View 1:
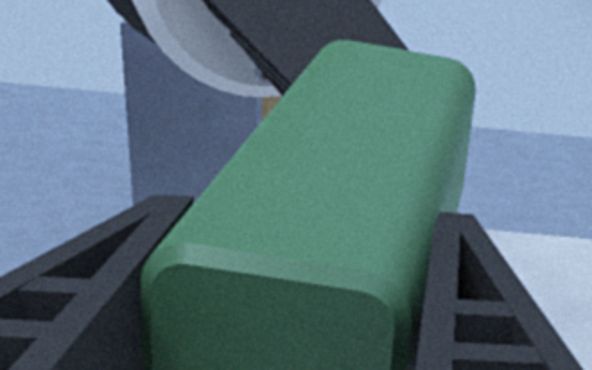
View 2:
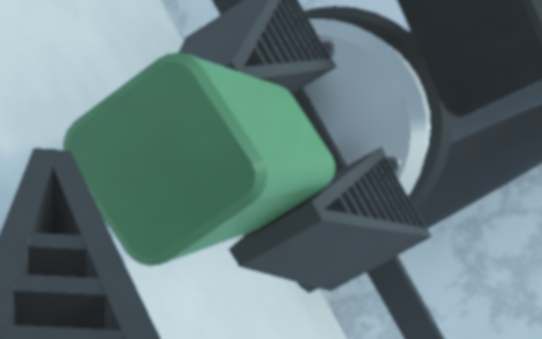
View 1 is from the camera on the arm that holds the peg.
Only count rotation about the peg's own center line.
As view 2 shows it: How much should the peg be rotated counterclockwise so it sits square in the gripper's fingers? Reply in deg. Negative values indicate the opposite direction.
-4
